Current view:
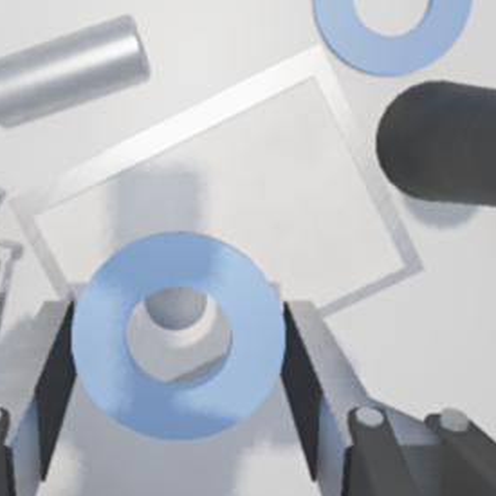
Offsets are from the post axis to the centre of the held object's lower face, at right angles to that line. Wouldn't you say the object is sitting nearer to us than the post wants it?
No
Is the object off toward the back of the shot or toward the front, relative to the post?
Toward the back
